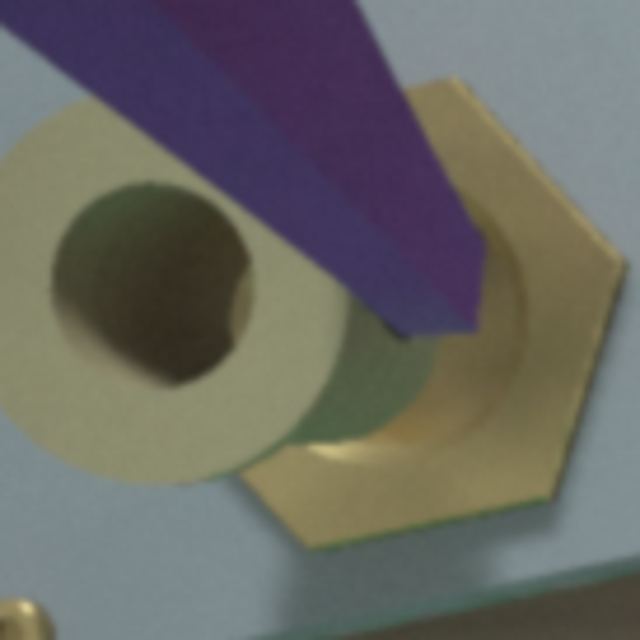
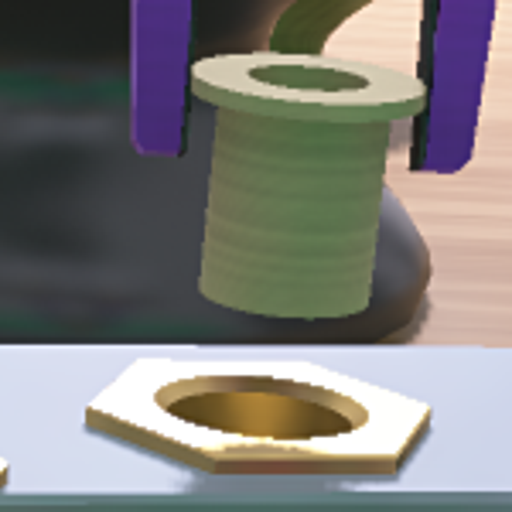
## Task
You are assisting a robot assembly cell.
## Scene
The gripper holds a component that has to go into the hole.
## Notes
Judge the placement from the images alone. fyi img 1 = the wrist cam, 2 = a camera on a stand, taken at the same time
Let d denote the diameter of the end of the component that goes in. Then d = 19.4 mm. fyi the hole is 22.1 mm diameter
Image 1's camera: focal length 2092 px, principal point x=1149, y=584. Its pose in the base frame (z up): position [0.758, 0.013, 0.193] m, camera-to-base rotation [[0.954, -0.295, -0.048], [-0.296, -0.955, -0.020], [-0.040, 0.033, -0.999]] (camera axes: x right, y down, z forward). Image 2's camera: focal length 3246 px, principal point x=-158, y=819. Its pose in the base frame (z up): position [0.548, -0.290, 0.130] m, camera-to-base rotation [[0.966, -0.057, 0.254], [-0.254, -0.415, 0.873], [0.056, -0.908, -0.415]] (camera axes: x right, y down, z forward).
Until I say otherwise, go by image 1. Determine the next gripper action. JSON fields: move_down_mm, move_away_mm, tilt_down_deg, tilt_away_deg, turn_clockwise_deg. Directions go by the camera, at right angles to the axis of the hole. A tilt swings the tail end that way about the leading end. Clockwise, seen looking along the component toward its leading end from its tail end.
{"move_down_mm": -1.6, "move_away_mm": 1.3, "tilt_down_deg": 0, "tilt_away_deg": 0, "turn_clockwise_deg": 0}
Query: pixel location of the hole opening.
x=379, y=315
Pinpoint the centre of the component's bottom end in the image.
x=318, y=321
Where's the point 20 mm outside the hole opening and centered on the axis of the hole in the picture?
x=270, y=289
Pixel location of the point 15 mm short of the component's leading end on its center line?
x=224, y=301
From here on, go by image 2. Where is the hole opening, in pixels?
x=261, y=405
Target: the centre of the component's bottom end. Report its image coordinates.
x=283, y=294
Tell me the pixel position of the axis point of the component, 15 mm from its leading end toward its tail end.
x=298, y=165
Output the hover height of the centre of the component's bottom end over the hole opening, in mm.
13.9 mm
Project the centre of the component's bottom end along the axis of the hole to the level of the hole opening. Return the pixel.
x=270, y=411
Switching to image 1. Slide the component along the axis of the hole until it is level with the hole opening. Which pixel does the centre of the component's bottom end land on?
x=390, y=336
